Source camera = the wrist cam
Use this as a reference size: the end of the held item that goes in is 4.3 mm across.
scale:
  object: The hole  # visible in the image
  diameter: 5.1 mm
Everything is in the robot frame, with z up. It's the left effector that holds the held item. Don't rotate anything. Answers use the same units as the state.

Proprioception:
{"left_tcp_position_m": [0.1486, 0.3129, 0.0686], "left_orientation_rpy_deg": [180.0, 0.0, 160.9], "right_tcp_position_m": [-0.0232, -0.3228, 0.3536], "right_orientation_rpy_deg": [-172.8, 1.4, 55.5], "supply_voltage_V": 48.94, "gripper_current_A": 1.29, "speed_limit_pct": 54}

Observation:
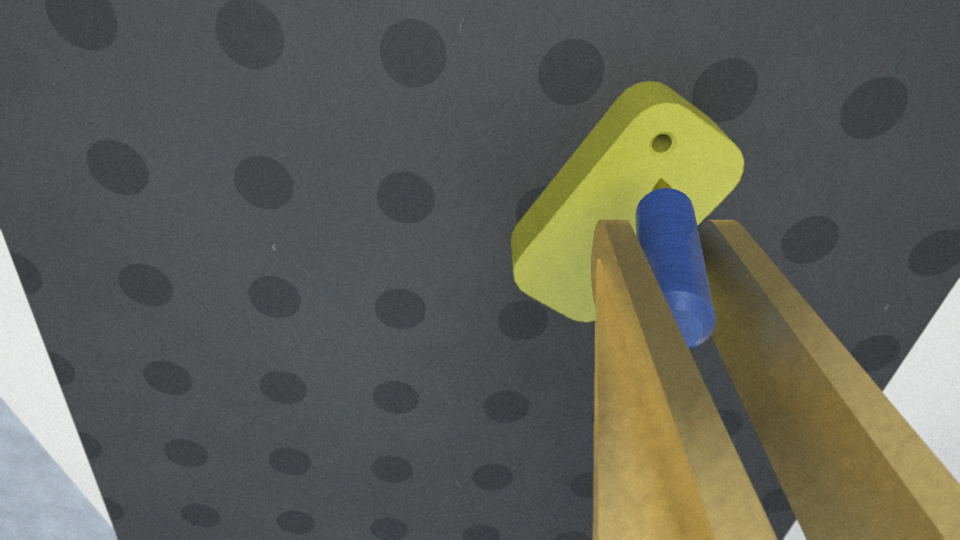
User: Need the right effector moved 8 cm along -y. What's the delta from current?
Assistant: [0.0000, -0.0800, 0.0000]
